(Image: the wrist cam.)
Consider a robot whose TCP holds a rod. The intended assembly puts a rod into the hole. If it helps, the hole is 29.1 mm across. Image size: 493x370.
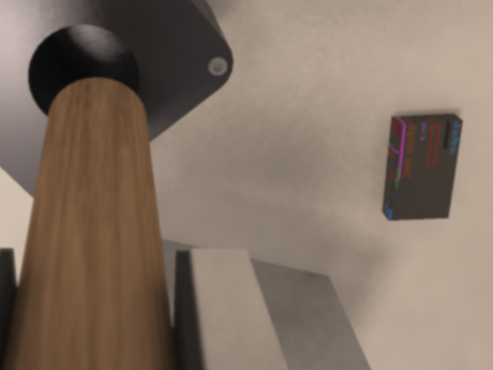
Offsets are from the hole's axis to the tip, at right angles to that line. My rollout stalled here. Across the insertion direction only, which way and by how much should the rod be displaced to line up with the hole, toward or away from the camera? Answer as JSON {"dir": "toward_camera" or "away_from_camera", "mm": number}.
{"dir": "toward_camera", "mm": 6}
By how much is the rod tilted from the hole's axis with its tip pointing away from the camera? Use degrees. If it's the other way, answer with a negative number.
-4.3
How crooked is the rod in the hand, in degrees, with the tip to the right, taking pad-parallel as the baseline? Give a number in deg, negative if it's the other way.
-2.6
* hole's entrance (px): (83, 79)
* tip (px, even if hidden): (97, 118)
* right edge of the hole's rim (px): (138, 90)
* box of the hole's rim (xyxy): [28, 24, 139, 130]
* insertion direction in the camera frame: [0.03, -0.36, 0.93]
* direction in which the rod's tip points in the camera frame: [-0.01, -0.44, 0.90]
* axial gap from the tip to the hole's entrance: 9 mm
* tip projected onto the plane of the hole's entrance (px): (99, 103)
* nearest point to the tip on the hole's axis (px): (80, 92)
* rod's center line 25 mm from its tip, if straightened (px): (90, 166)
